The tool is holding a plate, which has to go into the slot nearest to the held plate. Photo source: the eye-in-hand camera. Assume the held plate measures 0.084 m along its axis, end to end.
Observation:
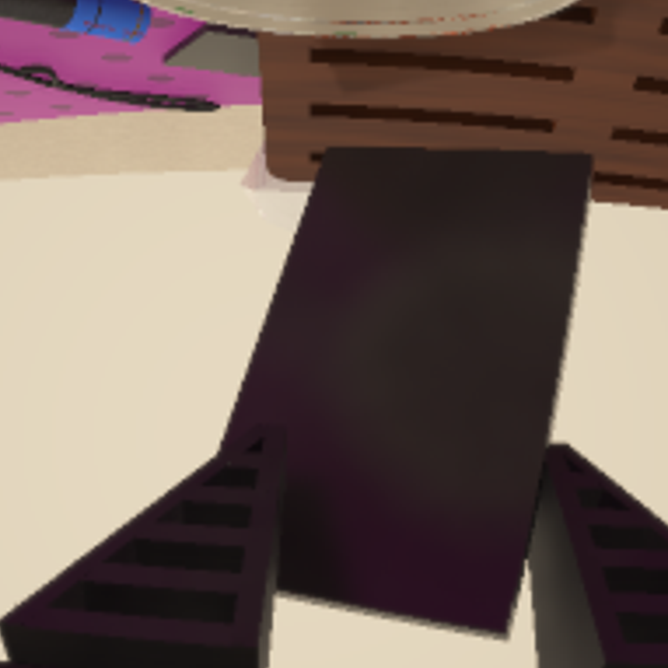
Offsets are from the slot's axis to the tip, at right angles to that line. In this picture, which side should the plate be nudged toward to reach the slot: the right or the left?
It should be nudged toward the left.
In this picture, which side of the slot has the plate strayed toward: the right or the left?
It has strayed toward the right.
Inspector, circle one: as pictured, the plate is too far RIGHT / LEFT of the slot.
Right
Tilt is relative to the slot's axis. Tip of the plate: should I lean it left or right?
Left.
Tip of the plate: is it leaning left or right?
Right.
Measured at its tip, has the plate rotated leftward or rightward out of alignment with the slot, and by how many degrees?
Rightward, 12°
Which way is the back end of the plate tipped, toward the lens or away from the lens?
Toward the lens
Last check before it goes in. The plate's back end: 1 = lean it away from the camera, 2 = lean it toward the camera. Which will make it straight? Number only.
1
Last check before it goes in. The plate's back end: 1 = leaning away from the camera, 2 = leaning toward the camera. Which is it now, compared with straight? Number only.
2
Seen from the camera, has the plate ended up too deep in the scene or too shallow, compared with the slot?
Too deep
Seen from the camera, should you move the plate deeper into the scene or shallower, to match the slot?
Shallower
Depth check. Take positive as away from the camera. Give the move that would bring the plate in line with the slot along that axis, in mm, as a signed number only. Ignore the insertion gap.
-5.1
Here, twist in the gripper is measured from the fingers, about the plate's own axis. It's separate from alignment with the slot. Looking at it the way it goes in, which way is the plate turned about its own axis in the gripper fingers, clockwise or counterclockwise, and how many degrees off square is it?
19° counterclockwise
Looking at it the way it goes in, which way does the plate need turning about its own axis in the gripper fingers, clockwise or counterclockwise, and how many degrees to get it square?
19° clockwise
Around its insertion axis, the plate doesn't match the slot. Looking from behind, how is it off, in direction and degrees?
Counter-clockwise by 19°
